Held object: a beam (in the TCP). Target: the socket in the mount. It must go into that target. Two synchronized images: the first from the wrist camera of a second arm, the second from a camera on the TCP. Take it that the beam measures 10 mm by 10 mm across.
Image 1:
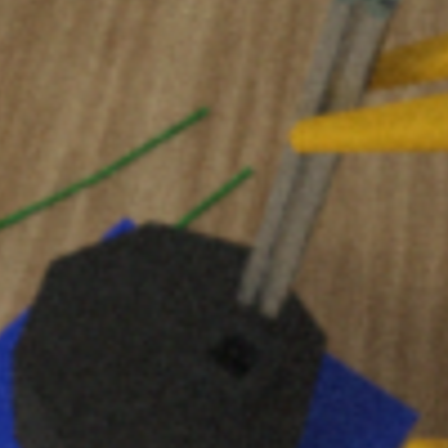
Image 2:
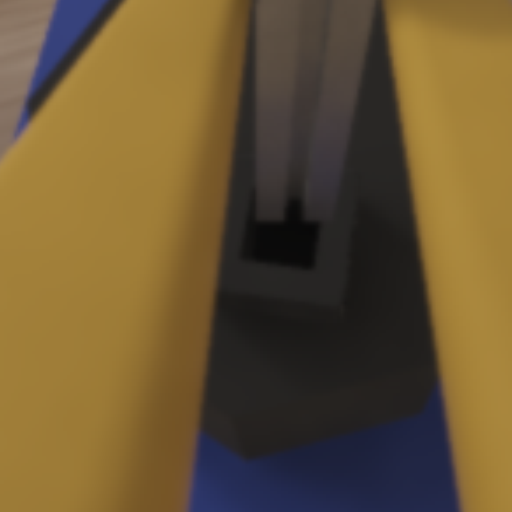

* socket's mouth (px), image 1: [236, 354]
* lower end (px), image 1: [264, 294]
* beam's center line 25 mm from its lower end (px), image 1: [288, 225]
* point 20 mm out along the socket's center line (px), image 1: [249, 310]
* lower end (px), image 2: [293, 182]
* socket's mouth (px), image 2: [282, 228]
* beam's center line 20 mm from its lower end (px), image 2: [299, 124]
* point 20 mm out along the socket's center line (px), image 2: [279, 182]
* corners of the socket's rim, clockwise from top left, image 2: [252, 186], [324, 197], [313, 271], [238, 259]
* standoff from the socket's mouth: 25.7 mm
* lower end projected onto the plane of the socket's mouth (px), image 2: [295, 240]
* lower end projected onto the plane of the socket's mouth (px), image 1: [246, 352]

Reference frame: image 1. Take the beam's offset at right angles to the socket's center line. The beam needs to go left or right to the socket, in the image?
Left

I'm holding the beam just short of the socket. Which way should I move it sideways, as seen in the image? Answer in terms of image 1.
Left.

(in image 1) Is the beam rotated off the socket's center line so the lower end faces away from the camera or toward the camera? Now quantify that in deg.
2° toward

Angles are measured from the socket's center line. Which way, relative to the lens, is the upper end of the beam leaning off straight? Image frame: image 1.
Away from the lens

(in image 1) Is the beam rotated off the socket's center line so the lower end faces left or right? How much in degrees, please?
1° left

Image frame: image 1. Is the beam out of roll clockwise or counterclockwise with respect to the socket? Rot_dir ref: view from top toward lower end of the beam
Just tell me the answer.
counterclockwise

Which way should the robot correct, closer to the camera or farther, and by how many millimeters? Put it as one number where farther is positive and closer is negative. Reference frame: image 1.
-1.5 mm

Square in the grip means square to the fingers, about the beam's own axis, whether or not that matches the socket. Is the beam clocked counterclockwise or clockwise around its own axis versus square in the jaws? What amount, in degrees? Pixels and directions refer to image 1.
0°
